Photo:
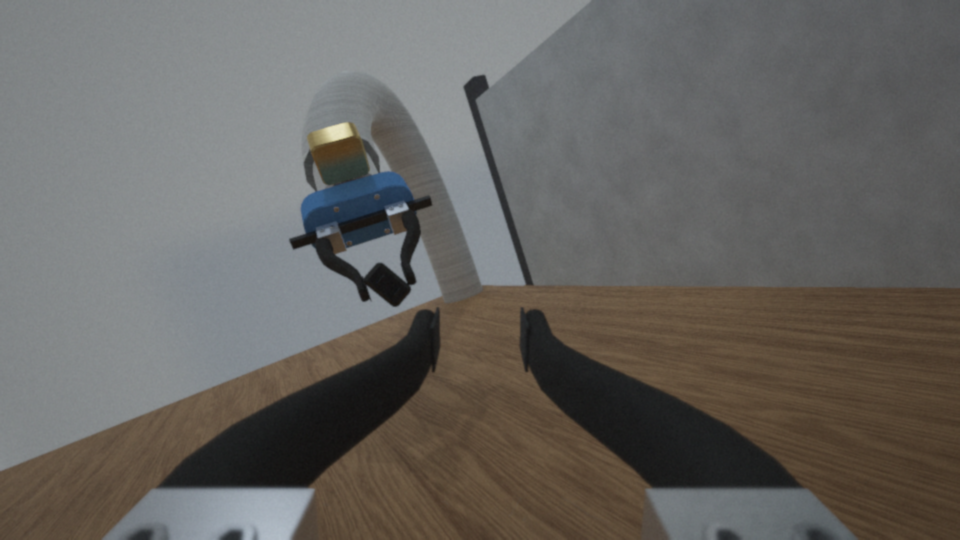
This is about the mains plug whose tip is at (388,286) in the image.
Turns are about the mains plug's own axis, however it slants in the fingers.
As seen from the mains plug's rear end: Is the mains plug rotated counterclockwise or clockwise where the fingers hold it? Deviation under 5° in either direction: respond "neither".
Clockwise
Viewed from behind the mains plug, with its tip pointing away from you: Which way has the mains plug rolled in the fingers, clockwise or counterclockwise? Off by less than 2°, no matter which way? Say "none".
Clockwise
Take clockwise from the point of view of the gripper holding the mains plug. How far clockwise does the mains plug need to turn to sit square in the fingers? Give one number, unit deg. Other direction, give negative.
-31
